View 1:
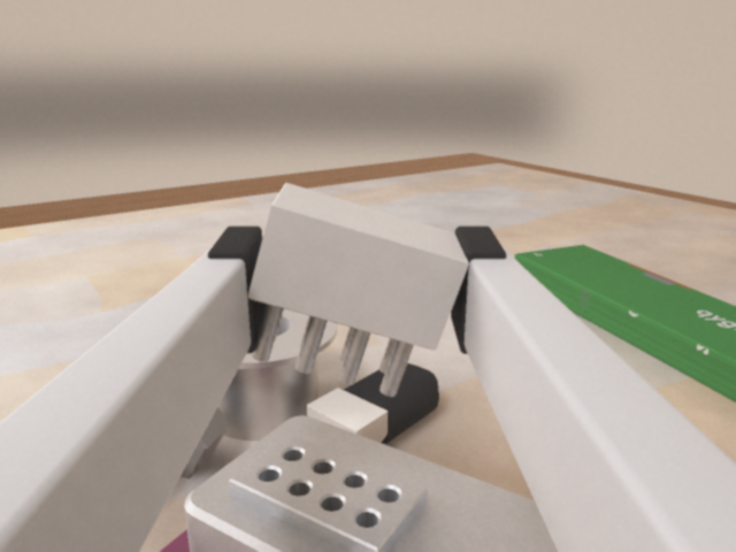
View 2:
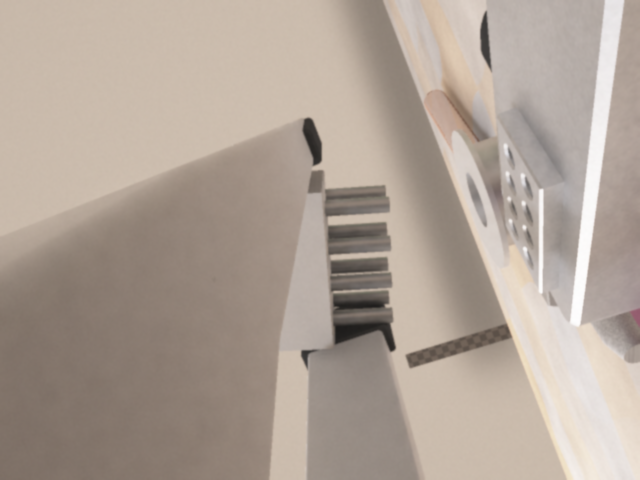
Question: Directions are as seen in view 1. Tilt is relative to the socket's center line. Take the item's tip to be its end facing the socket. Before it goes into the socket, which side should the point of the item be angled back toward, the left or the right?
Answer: It should be angled back toward the right.
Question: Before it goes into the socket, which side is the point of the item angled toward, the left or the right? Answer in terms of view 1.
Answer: It's angled toward the left.
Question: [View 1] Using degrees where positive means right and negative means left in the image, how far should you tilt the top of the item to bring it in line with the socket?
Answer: -16°
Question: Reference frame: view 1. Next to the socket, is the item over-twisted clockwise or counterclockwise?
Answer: counterclockwise
